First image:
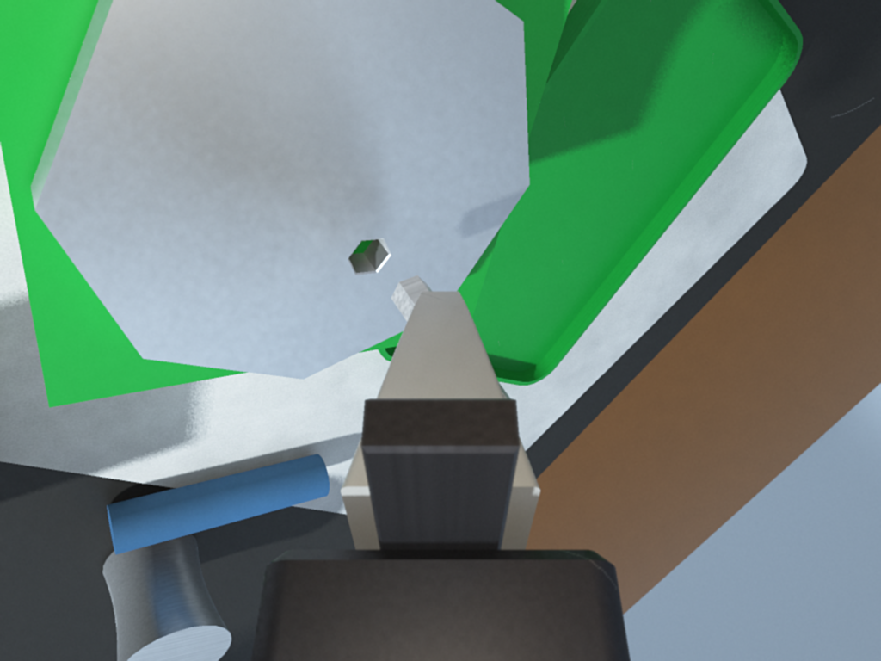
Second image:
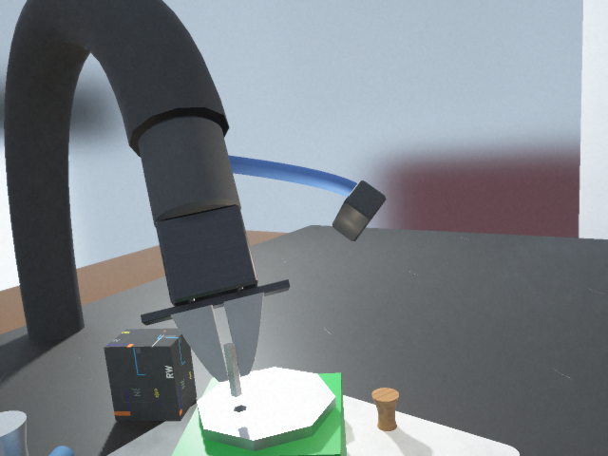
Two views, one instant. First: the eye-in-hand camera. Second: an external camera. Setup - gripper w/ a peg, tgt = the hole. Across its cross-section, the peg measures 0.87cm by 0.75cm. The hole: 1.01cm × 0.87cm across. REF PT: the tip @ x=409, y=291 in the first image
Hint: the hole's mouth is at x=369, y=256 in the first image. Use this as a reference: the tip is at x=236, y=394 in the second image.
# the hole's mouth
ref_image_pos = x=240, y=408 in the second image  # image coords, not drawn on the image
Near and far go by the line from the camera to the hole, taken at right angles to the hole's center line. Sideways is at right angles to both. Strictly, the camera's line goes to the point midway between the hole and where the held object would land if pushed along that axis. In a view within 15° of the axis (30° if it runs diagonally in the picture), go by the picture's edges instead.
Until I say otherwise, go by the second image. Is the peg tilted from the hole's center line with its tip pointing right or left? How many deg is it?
Right, 2 degrees
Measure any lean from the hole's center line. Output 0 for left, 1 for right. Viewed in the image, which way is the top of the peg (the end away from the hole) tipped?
0
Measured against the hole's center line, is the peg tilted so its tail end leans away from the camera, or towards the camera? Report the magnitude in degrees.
0 degrees
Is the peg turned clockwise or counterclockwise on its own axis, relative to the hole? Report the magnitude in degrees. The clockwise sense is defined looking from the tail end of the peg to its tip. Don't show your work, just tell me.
Counterclockwise, 17 degrees
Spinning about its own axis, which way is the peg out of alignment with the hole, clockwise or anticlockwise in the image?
It's out anticlockwise.
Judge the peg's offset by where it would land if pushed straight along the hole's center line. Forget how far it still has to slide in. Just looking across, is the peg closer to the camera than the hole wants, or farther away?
closer
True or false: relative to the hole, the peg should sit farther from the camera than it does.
True
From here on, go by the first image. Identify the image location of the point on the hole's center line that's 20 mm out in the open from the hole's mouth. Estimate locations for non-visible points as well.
x=408, y=310
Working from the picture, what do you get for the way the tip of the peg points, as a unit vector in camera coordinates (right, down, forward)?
[-0.46, -0.65, 0.60]
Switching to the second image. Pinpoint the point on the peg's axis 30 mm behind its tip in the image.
x=230, y=354
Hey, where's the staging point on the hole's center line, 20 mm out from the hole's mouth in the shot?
x=237, y=382
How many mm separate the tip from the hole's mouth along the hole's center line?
13.2 mm
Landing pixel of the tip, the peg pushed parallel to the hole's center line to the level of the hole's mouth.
x=238, y=411
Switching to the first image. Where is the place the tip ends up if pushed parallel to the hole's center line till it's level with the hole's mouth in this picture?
x=384, y=257
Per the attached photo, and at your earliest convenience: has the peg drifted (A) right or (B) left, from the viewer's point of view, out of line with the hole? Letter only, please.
A
